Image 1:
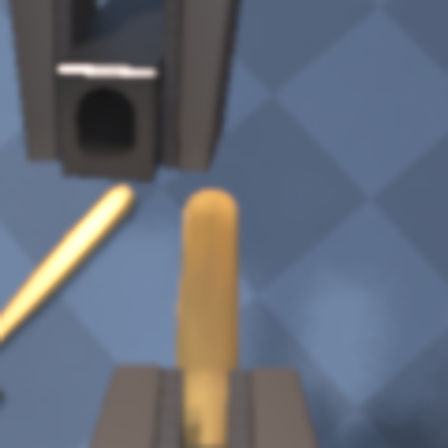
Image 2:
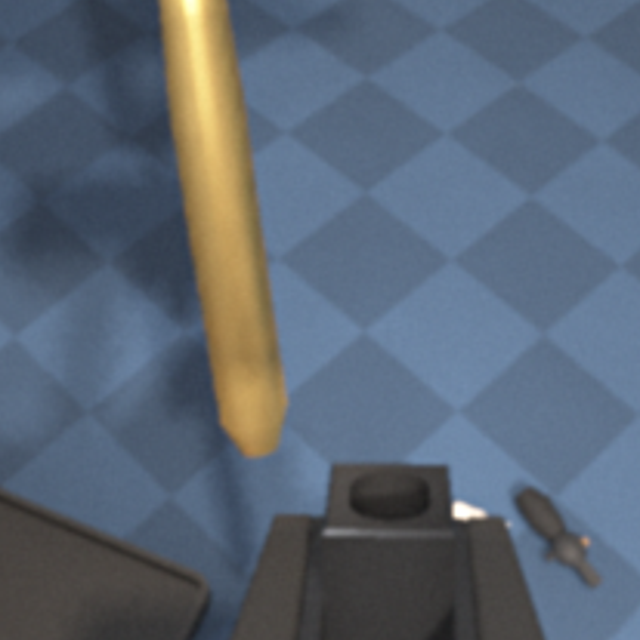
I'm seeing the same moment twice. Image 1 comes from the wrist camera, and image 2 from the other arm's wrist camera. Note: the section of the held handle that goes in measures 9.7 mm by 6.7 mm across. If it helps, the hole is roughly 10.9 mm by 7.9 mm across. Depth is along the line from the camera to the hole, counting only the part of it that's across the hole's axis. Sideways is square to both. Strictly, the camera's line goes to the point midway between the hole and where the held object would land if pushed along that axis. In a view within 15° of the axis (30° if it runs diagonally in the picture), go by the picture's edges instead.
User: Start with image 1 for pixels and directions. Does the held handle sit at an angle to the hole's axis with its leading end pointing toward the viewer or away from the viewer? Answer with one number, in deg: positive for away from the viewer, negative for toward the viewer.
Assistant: 3
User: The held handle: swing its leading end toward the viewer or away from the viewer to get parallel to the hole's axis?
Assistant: toward
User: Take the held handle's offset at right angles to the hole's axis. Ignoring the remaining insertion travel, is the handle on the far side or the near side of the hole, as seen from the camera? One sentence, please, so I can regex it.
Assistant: It is on the far side.
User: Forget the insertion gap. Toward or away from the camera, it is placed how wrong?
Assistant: Too far away from the camera
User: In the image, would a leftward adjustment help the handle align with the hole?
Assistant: Yes
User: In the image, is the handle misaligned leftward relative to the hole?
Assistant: No
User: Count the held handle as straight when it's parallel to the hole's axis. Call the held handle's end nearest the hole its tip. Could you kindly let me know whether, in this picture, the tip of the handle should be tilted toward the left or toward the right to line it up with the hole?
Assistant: The tip should be tilted toward the right.
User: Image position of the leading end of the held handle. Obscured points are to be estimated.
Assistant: [211, 212]
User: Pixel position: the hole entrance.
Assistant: [105, 126]
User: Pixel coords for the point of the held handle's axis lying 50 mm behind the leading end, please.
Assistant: [204, 430]
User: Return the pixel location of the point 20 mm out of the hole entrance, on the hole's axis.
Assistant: [72, 190]
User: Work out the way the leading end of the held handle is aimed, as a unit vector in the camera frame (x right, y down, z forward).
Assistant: [0.03, -0.54, 0.84]
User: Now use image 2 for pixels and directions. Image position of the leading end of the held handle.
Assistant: [260, 445]
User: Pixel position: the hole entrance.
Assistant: [389, 494]
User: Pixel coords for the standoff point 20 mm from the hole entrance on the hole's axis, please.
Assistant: [392, 296]
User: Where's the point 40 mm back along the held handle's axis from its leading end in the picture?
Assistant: [202, 67]
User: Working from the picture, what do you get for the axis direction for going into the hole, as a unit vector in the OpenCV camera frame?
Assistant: [-0.01, 0.87, 0.50]
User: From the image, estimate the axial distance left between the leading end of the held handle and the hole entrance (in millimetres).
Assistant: 0.4 mm
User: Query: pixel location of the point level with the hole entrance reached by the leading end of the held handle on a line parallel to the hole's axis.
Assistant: [260, 448]
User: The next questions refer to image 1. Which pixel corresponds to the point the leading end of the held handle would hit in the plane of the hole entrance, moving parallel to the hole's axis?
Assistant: [211, 211]
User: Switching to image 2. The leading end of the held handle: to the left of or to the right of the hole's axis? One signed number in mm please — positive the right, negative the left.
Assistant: -13.0
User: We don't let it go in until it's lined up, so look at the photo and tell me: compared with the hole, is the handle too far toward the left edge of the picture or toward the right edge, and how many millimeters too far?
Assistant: Toward the left edge, 13.0 mm
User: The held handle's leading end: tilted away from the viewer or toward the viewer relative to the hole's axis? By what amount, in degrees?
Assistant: 0°
